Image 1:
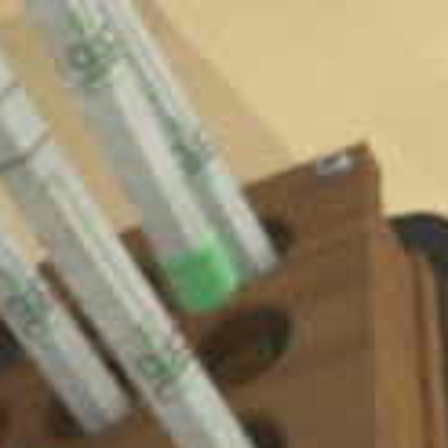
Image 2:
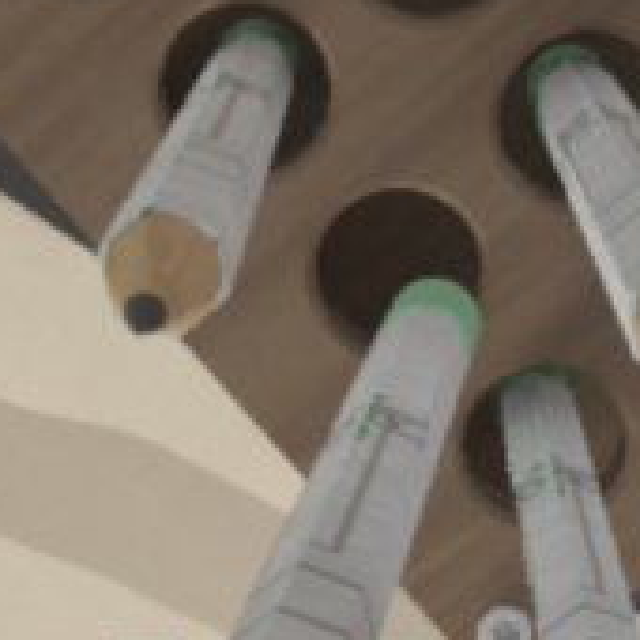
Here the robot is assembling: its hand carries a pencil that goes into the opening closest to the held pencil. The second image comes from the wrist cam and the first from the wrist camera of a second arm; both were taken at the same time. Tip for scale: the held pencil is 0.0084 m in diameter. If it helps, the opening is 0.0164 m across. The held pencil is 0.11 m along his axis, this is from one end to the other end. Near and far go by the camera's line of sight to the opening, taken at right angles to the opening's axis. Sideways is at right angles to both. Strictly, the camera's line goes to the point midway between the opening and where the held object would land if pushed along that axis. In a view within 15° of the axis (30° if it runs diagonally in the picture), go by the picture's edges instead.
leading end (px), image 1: [210, 294]
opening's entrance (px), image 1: [234, 346]
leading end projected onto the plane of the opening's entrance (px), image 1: [230, 328]
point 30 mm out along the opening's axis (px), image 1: [131, 180]
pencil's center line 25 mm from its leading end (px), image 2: [404, 396]
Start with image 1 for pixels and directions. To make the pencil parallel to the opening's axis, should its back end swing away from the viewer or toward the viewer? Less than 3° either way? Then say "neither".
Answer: away
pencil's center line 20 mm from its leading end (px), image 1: [154, 187]
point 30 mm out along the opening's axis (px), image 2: [399, 356]
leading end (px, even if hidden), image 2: [435, 320]
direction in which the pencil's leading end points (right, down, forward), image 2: [0.17, -0.34, 0.92]
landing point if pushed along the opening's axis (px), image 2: [434, 303]
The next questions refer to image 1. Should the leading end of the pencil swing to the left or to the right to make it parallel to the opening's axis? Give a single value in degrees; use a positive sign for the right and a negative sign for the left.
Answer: 3.4
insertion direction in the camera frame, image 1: [0.41, 0.69, 0.59]
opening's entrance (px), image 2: [398, 273]
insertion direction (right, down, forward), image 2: [0.05, -0.34, 0.94]
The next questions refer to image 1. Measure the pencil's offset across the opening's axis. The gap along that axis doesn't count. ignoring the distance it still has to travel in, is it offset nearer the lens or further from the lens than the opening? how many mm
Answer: further from the lens, 4 mm
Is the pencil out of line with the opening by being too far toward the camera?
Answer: No
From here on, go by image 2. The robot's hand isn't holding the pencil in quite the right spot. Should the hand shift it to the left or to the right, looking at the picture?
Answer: It should shift it to the left.
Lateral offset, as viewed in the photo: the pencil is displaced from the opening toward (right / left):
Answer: Right
